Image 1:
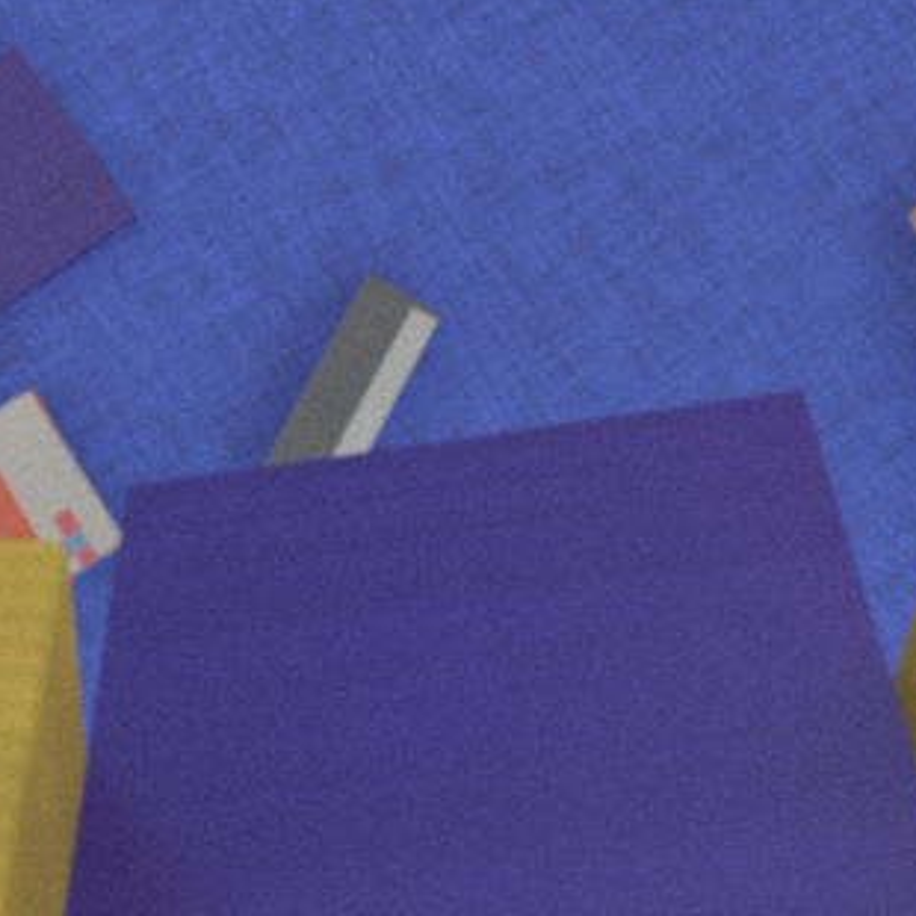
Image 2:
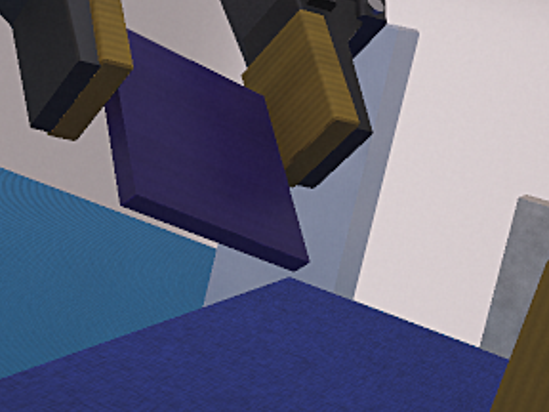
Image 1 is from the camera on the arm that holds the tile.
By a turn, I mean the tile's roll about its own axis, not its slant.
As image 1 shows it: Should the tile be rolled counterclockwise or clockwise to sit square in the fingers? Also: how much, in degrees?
clockwise, 13°
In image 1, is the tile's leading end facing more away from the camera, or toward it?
away
